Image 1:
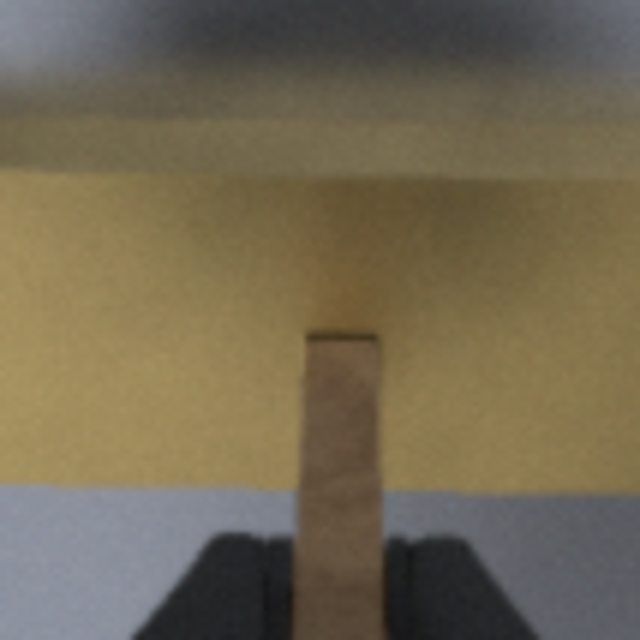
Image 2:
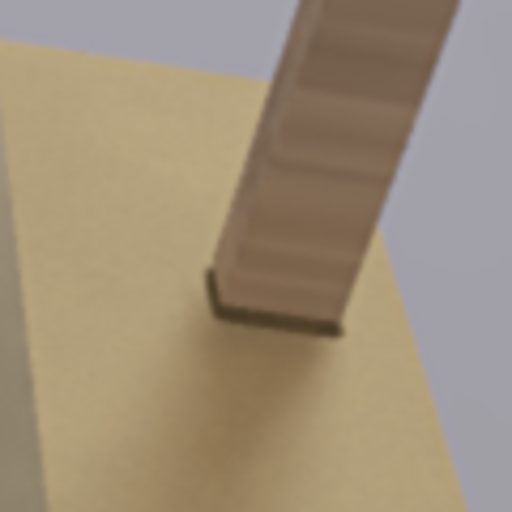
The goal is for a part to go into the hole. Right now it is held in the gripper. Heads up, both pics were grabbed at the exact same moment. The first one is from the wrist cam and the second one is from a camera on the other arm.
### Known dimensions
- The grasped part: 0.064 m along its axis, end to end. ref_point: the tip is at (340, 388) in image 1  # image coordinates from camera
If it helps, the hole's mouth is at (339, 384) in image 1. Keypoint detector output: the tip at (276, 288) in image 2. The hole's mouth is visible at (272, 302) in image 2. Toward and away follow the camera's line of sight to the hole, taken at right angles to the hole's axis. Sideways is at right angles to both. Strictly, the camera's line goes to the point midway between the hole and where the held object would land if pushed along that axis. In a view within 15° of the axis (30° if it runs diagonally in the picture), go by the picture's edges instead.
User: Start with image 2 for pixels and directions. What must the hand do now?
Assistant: It's lined up and straight, so guide it straight in.
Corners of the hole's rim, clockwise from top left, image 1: (303, 334), (377, 335), (375, 433), (303, 432)
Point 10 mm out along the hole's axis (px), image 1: (339, 423)
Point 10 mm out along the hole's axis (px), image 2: (307, 205)
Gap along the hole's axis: 1 mm
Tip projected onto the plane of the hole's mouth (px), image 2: (272, 301)
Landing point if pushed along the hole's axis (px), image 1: (340, 383)
